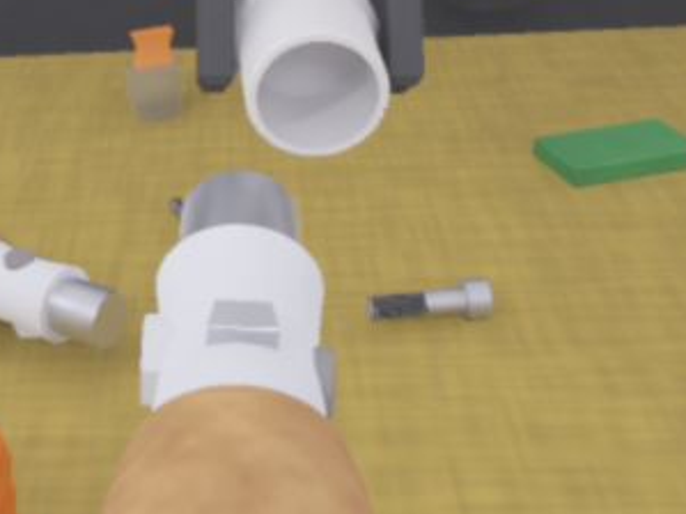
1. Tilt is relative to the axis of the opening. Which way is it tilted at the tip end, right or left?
right
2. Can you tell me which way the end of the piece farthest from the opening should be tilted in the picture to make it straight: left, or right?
Right
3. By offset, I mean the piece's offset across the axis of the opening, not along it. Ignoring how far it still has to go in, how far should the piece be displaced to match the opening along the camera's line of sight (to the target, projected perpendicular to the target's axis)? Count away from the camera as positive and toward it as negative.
-15.8 mm
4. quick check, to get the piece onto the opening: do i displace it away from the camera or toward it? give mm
toward the camera, 15.8 mm
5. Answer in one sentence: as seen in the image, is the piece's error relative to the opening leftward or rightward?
Its error is leftward.
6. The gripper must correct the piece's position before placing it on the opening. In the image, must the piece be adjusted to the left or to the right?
To the right
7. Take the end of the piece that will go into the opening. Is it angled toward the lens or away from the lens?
Toward the lens
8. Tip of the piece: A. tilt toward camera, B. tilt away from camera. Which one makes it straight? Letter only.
B
